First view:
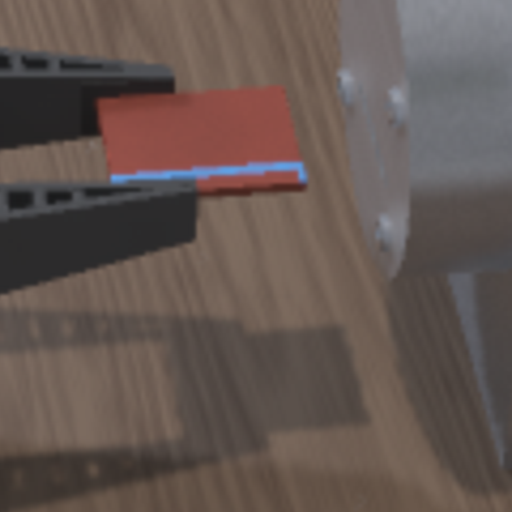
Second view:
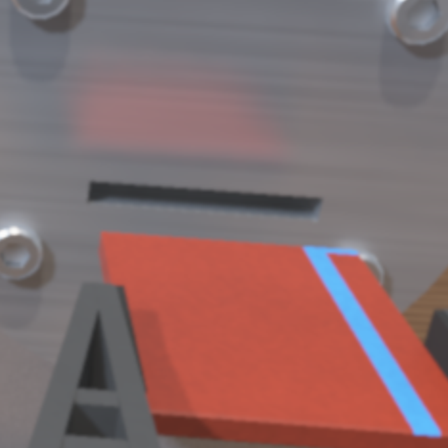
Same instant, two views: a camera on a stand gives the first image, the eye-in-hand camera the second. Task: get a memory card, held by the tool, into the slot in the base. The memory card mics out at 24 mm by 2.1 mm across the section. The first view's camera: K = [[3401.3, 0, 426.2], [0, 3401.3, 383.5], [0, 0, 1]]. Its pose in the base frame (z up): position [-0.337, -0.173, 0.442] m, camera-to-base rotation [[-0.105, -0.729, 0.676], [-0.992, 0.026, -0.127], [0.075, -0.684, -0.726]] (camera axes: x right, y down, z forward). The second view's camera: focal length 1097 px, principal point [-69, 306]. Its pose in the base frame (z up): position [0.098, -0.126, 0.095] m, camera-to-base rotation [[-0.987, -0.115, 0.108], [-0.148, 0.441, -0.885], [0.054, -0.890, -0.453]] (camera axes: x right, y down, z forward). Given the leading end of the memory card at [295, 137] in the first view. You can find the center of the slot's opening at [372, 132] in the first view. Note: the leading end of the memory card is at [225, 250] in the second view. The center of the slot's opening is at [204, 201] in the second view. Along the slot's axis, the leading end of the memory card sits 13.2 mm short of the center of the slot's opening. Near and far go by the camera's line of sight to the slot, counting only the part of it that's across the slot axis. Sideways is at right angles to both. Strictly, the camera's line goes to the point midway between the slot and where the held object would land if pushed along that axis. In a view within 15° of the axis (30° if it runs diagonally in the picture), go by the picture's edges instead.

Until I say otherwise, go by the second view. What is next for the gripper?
It's lined up and straight, so push it straight in.
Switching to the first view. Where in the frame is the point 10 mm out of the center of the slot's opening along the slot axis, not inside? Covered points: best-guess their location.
[313, 136]
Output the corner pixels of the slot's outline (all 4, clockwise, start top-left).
[359, 77], [386, 176], [385, 187], [358, 89]
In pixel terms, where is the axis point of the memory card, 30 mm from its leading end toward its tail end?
[117, 150]
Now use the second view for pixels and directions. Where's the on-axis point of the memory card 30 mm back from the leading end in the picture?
[301, 420]
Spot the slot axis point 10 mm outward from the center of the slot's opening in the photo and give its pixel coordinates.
[220, 238]
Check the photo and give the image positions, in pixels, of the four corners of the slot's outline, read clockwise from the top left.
[89, 180], [323, 197], [318, 221], [86, 204]
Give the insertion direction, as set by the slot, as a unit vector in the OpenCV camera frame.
[0.06, -0.45, 0.89]
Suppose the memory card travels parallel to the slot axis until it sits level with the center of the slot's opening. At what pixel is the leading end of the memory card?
[203, 200]
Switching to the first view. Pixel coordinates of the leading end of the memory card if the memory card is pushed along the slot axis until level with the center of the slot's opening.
[372, 131]
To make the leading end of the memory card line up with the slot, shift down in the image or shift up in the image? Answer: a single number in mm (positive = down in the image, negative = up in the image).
+0.1
